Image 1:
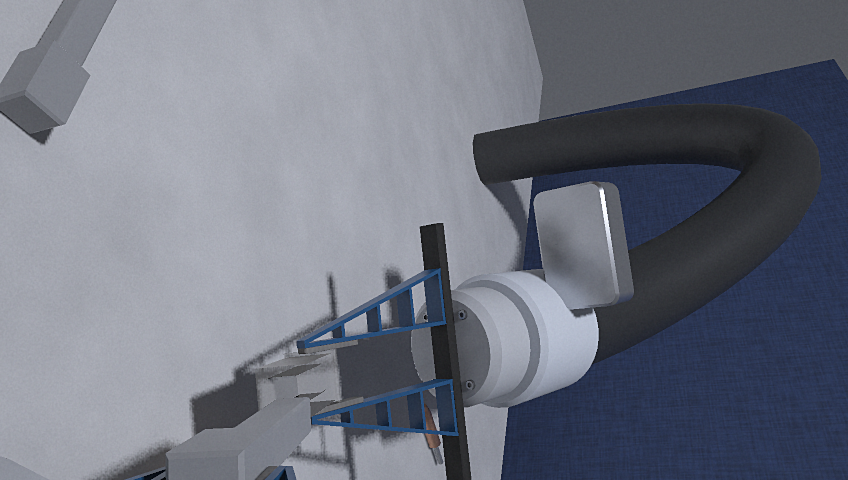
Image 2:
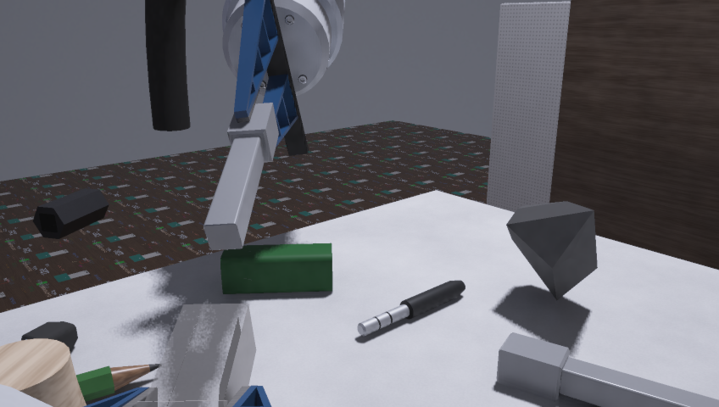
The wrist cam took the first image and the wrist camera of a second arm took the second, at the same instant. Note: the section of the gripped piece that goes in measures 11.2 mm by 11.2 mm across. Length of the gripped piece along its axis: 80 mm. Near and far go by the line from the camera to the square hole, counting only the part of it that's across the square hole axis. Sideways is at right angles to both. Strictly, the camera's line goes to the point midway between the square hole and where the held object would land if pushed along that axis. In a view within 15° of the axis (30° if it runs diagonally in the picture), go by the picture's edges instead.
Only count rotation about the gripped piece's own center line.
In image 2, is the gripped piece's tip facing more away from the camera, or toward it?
Toward

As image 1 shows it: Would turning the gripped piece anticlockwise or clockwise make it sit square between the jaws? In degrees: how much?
Clockwise, 4°

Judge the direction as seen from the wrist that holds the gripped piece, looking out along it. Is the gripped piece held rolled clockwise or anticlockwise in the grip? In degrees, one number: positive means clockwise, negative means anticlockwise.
-4
